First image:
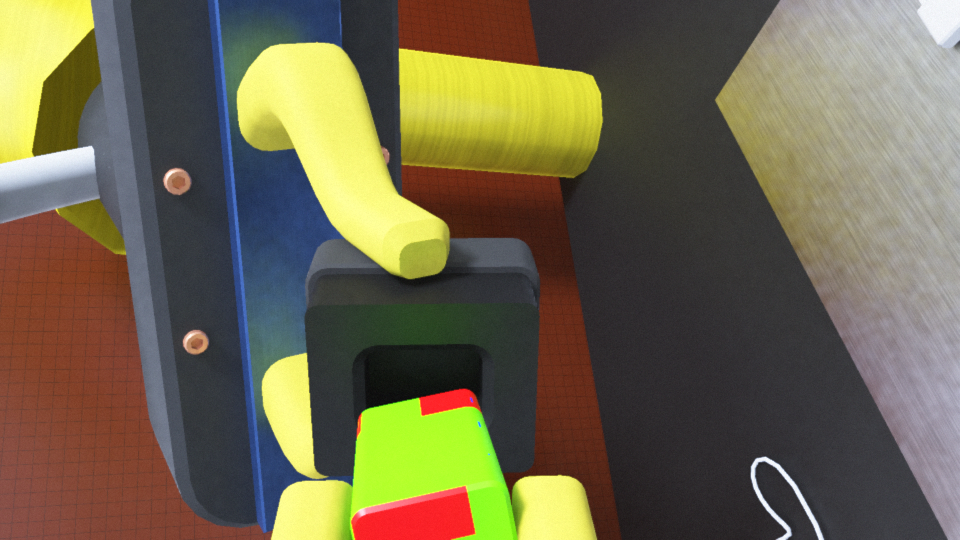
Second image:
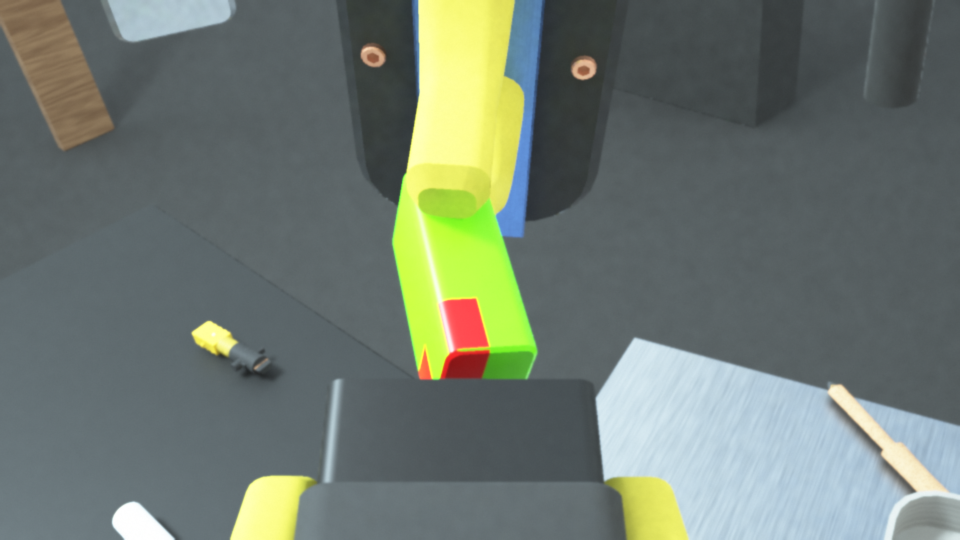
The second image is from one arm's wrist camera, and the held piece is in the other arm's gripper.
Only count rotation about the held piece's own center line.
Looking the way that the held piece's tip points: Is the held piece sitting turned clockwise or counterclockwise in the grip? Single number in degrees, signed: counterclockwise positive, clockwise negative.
+10.5
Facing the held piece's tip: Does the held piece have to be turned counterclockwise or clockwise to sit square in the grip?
counterclockwise
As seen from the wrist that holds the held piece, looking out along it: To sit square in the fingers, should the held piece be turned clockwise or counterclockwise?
clockwise
